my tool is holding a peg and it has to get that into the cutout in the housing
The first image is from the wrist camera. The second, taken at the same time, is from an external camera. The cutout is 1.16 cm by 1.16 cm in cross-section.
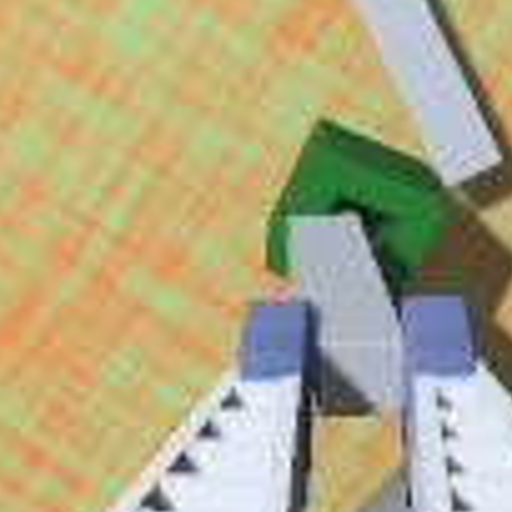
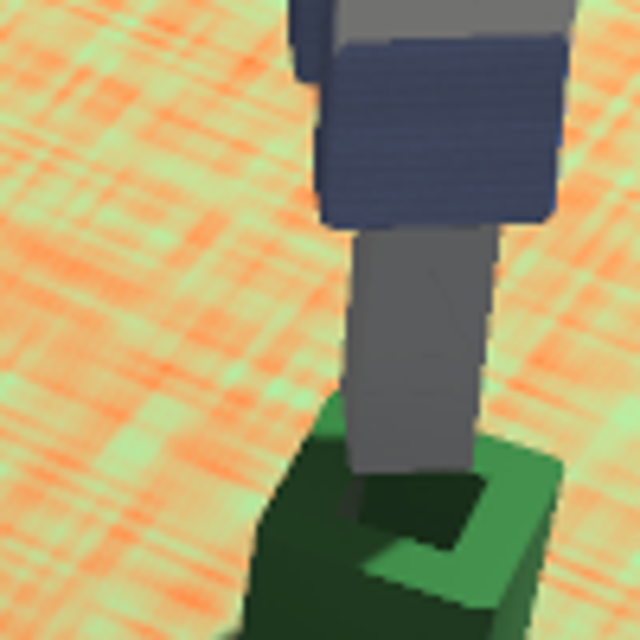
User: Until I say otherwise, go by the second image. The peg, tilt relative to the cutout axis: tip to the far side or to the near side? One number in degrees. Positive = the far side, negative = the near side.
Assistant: 6.1

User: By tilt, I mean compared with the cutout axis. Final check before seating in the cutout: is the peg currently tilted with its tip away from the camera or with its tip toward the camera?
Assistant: It is tilted with its tip 6.1° away from the camera.

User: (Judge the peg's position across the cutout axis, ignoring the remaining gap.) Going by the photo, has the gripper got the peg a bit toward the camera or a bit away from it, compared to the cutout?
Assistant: A bit away from the camera, 5 mm.

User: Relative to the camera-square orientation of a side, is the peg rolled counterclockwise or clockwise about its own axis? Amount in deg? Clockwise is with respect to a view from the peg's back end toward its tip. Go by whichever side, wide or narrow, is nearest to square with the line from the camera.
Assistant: counterclockwise, 10.4°

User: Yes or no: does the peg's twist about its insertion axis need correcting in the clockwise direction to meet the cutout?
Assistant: Yes

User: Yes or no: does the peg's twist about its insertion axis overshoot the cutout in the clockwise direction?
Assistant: No

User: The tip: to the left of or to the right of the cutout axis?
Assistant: left
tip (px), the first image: x=322, y=246
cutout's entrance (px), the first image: x=354, y=236
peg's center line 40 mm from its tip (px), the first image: x=353, y=350
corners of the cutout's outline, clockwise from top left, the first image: x=337, y=192, x=401, y=219, x=371, y=279, x=308, y=252
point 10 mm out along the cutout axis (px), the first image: x=357, y=254
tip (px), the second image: x=405, y=429
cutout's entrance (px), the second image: x=411, y=496
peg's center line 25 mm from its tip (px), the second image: x=425, y=241
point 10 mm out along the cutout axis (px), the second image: x=427, y=416
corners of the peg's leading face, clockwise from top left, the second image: x=339, y=388, x=458, y=384, x=471, y=471, x=351, y=475
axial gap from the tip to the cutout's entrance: 0.4 cm
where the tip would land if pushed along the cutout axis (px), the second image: x=399, y=457
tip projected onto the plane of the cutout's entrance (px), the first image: x=322, y=239
